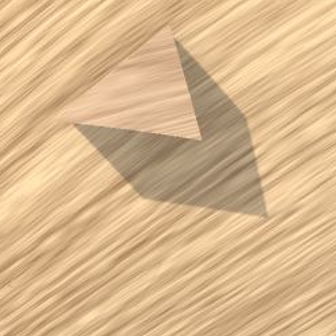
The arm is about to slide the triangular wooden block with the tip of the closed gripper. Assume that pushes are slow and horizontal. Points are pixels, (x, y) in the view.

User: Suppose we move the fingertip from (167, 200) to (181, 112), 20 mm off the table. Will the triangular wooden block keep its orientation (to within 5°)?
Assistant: No.
